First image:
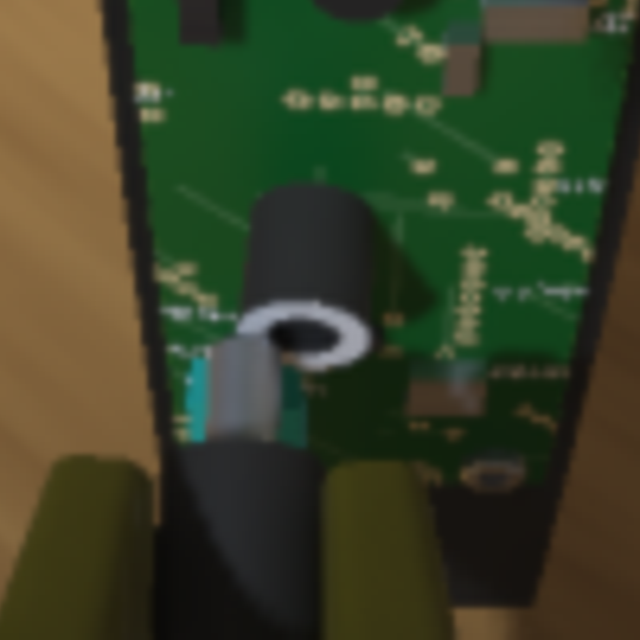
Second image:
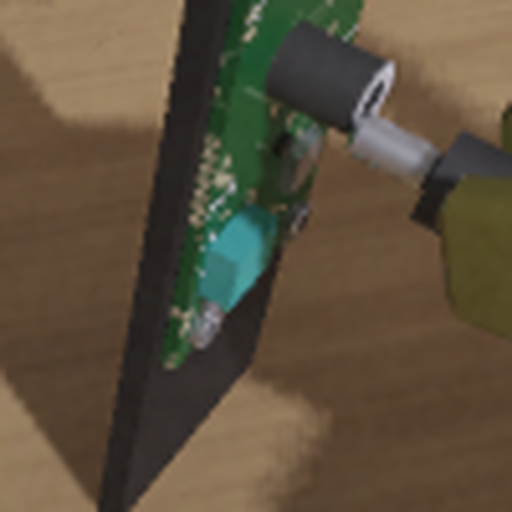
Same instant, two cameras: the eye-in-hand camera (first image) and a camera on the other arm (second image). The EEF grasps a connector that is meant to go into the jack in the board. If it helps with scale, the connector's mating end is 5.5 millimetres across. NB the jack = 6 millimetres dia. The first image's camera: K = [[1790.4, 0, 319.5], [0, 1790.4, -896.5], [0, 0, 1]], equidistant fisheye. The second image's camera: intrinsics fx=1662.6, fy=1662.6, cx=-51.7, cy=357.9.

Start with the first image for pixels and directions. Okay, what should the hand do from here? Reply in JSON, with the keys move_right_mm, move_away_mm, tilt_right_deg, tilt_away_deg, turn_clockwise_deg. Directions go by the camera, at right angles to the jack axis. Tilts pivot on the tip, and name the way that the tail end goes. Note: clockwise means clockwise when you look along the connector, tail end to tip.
{"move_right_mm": 4.4, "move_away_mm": -1.4, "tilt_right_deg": -4, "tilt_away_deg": -5, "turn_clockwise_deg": 0}
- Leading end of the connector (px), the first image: (245, 343)
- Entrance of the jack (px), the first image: (303, 336)
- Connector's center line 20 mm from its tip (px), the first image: (238, 572)
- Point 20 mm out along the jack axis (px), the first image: (284, 557)
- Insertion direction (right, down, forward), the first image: [0.06, -0.34, 0.94]
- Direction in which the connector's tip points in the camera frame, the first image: [0.00, -0.43, 0.90]
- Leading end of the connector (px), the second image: (354, 129)
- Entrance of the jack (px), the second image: (371, 101)
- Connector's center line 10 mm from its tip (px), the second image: (428, 170)
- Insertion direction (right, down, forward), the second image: [-0.79, -0.50, 0.35]
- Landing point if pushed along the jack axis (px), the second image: (351, 128)
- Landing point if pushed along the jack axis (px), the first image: (245, 339)
